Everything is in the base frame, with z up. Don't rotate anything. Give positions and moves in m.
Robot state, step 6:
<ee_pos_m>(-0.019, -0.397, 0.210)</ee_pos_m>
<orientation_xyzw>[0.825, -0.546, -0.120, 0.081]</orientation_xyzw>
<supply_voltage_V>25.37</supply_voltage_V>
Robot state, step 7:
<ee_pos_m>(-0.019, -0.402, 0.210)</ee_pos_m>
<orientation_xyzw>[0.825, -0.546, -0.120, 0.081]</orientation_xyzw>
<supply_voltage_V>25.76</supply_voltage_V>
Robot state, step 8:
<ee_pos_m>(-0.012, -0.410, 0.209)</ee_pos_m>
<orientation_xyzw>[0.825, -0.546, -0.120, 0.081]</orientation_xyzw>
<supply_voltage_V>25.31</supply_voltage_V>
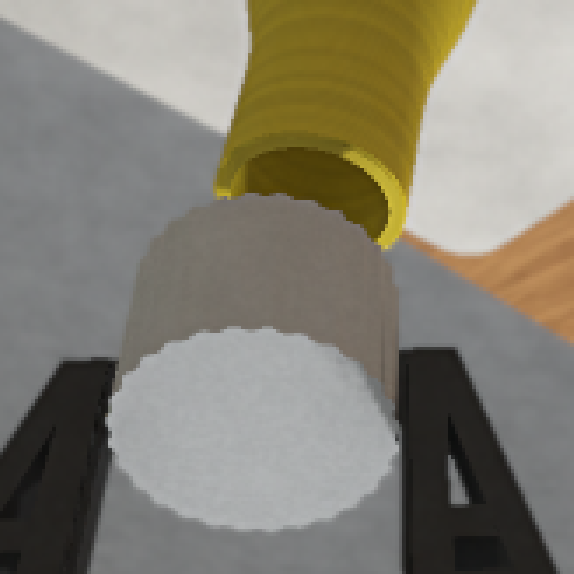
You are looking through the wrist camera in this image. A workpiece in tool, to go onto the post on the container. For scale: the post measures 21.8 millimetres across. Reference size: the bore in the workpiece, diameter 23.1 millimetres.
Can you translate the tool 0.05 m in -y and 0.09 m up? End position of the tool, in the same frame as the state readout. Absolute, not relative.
(-0.012, -0.460, 0.299)
